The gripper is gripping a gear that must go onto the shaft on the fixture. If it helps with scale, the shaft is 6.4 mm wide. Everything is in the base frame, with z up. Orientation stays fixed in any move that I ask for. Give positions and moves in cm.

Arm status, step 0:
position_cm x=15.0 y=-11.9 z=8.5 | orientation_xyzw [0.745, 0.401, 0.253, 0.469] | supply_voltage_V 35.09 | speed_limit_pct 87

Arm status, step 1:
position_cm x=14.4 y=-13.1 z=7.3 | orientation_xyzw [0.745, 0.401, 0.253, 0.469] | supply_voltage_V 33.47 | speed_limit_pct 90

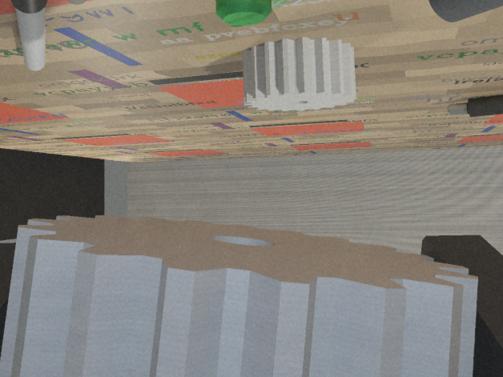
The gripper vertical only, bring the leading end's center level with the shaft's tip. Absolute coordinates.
x=14.4 y=-13.1 z=4.8

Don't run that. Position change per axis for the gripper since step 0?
x=-0.6 y=-1.2 z=-1.2

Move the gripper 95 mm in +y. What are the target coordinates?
x=14.4 y=-3.6 z=7.3

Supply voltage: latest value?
33.47 V
